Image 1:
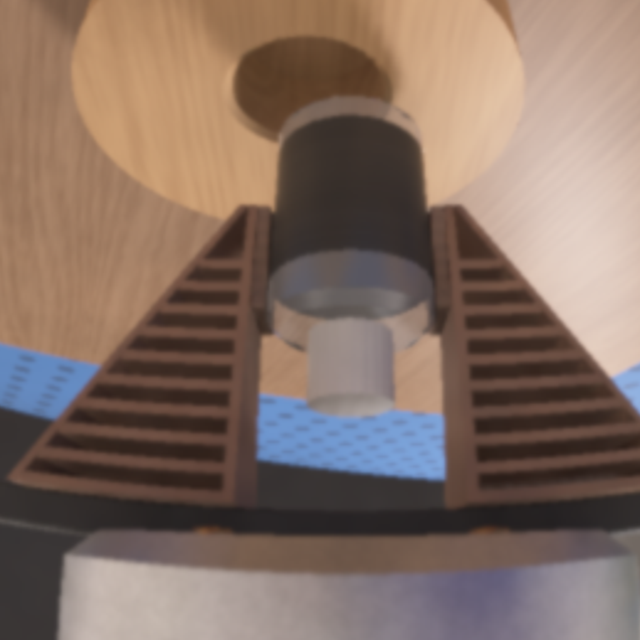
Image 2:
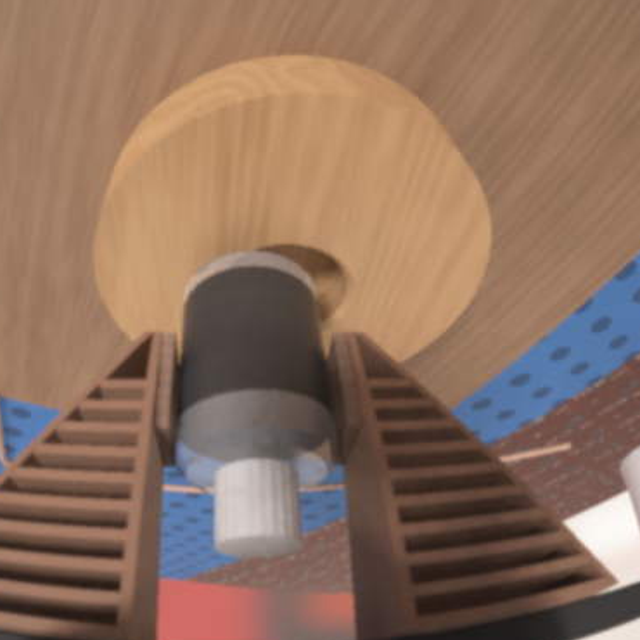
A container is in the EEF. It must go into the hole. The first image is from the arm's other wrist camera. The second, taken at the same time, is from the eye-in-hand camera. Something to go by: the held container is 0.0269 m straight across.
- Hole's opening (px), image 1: [307, 96]
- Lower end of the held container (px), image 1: [350, 135]
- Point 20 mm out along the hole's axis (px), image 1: [303, 185]
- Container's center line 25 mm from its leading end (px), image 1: [350, 251]
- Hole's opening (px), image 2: [283, 297]
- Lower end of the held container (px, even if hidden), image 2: [249, 293]
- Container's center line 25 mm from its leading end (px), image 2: [253, 395]
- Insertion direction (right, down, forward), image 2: [0.00, -0.79, 0.61]
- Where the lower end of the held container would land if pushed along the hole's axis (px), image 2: [249, 277]
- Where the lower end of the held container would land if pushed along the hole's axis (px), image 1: [350, 117]

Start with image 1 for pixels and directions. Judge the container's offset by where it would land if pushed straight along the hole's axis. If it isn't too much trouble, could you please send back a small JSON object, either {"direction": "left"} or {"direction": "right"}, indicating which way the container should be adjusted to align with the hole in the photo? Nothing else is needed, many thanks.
{"direction": "left"}

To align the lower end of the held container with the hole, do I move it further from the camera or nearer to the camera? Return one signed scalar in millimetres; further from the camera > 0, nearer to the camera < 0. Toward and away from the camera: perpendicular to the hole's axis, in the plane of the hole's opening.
-5.8

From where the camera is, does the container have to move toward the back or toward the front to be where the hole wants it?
front

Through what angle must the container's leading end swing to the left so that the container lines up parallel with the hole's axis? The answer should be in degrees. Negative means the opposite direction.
0

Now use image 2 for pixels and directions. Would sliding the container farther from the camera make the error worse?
No
